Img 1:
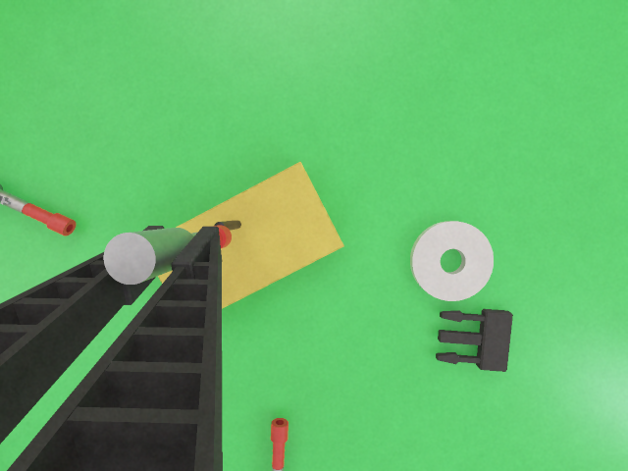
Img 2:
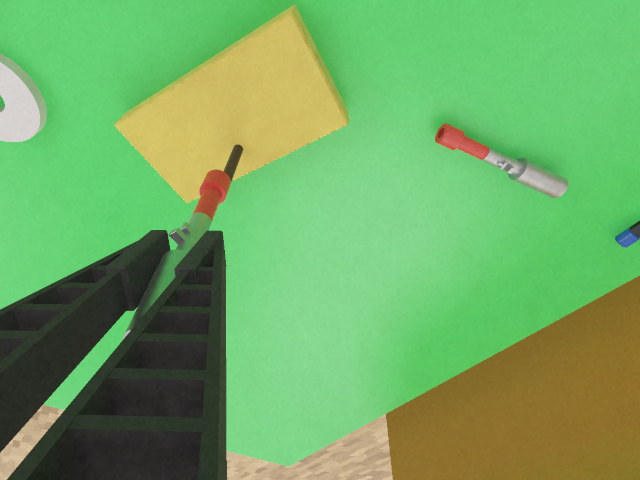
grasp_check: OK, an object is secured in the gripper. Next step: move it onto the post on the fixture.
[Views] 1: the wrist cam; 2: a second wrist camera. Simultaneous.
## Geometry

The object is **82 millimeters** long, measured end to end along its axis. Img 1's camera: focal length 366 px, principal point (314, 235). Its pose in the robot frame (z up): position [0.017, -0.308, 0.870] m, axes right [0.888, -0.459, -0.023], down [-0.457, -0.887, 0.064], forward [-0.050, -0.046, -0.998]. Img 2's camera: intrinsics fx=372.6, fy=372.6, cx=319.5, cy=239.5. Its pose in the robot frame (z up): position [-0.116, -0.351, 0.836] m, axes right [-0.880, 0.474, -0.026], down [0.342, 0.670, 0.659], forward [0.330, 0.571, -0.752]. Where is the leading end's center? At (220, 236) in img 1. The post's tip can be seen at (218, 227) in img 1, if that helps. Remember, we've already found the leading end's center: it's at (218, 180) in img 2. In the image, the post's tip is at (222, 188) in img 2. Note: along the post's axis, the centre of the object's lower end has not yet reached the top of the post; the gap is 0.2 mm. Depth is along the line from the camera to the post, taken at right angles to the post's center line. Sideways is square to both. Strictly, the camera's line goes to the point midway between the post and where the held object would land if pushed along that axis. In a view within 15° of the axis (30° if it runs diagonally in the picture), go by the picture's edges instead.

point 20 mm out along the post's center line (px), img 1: (205, 229)
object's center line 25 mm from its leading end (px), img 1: (203, 240)
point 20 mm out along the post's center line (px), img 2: (211, 216)
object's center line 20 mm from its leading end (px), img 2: (206, 207)
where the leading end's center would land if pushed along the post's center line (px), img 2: (218, 180)
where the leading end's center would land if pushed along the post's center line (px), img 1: (220, 236)
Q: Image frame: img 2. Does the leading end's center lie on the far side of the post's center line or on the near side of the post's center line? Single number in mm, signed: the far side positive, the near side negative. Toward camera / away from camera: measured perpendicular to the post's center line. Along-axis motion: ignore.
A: -3.6
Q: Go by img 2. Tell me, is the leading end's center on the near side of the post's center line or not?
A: yes
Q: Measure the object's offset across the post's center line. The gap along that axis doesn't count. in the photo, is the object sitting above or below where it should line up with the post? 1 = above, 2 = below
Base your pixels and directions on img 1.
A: 2
